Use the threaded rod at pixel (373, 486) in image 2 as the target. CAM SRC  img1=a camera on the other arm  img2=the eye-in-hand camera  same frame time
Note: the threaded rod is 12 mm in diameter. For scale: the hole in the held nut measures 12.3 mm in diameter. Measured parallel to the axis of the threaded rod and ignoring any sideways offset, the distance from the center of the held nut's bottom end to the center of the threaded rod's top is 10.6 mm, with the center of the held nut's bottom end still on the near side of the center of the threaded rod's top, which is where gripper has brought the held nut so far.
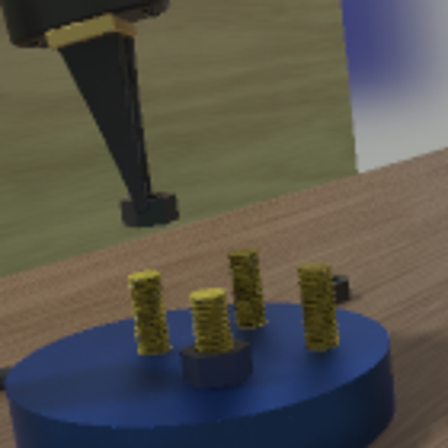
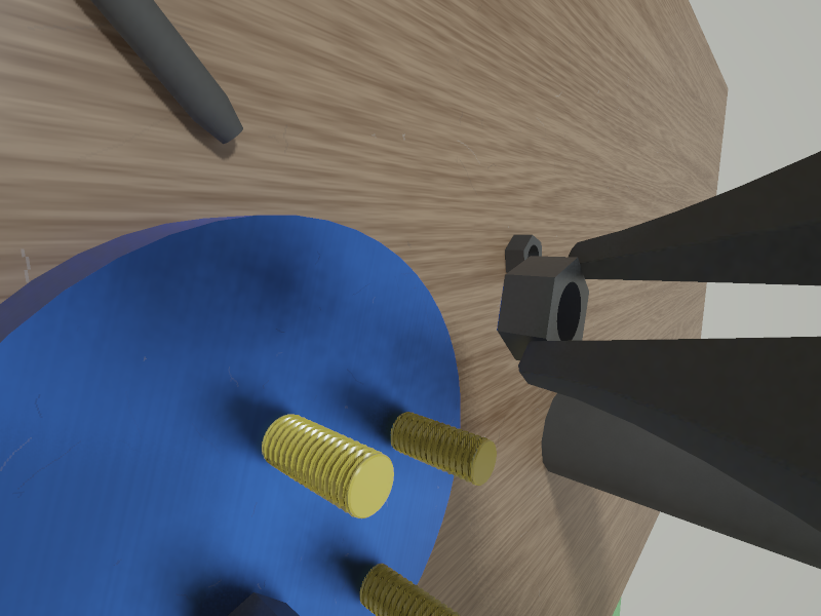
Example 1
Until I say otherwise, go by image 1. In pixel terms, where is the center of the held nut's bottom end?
(151, 222)
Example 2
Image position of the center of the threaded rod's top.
(143, 274)
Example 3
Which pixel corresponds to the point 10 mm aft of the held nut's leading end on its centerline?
(148, 197)
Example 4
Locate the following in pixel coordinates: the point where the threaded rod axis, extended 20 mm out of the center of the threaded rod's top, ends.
(136, 217)
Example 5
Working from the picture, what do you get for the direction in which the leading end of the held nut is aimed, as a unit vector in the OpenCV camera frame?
[0.10, 0.99, 0.10]
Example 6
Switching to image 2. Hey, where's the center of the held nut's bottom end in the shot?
(521, 307)
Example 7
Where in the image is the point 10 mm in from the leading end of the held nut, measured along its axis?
(568, 312)
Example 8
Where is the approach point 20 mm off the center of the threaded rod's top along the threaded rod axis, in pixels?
(466, 535)
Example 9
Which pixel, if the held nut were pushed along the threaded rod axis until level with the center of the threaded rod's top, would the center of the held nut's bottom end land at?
(478, 302)
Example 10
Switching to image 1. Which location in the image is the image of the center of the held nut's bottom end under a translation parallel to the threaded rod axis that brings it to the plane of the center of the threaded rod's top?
(154, 249)
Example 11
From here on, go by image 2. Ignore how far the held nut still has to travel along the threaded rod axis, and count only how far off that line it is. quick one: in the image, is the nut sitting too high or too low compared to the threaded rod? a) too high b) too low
a
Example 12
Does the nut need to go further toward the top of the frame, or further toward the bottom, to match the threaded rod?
Further toward the bottom
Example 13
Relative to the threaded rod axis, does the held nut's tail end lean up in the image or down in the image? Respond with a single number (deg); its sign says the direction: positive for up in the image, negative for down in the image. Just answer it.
0
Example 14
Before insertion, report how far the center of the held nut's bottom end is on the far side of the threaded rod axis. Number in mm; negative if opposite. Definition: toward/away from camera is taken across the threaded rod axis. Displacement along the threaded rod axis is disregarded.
19
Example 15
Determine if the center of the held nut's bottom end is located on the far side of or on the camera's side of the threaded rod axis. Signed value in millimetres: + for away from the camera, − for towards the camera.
19
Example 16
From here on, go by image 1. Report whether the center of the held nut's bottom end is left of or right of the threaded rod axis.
right
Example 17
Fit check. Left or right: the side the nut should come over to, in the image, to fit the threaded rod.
Left
